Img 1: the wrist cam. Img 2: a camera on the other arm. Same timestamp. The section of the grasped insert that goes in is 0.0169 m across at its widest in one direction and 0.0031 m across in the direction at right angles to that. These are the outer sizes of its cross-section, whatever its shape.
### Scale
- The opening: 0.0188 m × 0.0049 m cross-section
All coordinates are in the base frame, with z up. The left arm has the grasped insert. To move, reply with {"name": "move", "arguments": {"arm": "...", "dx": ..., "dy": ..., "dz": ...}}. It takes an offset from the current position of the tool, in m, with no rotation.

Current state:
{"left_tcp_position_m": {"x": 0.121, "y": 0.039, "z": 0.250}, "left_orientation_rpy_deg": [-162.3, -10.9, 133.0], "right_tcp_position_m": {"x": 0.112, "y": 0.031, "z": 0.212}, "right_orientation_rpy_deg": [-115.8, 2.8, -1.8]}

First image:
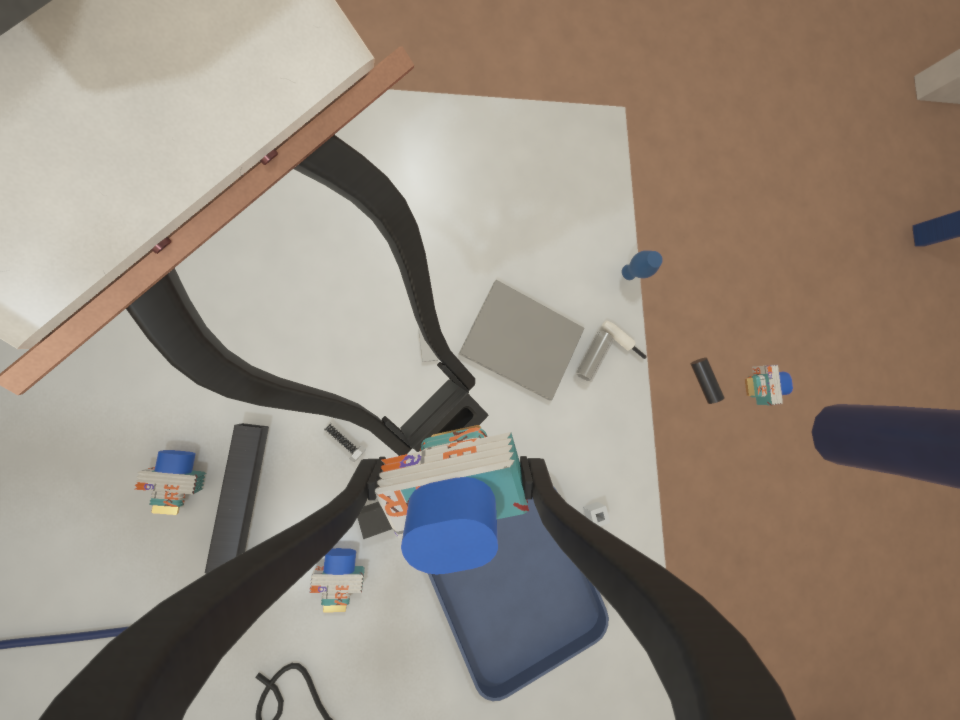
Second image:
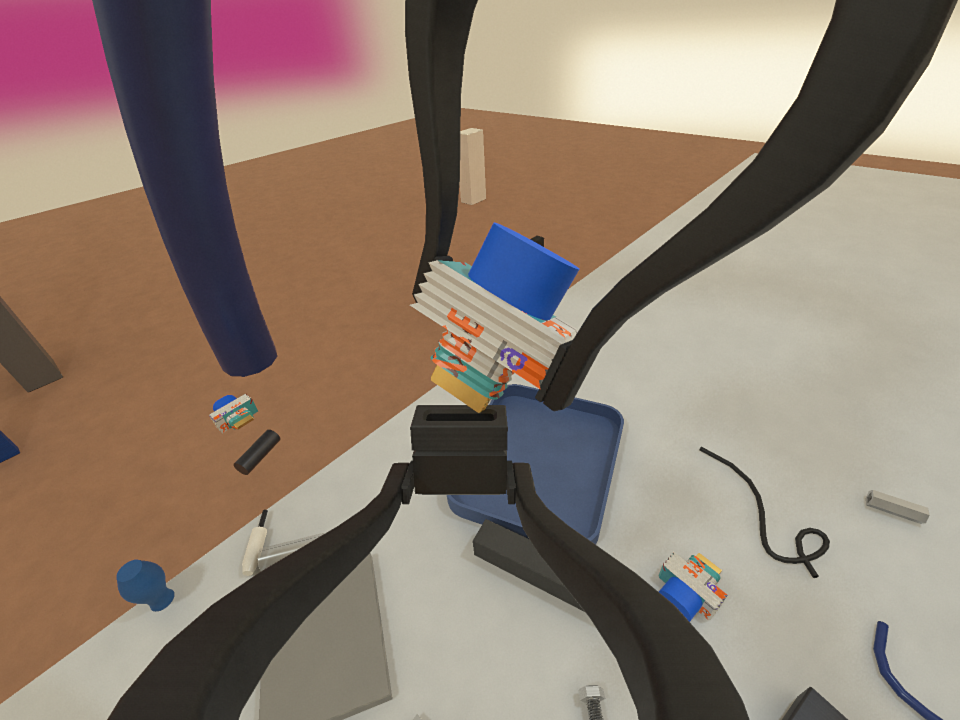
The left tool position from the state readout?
{"x": 0.121, "y": 0.039, "z": 0.250}

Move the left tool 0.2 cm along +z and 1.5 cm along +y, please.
{"name": "move", "arguments": {"arm": "left", "dx": 0.000, "dy": 0.015, "dz": 0.002}}
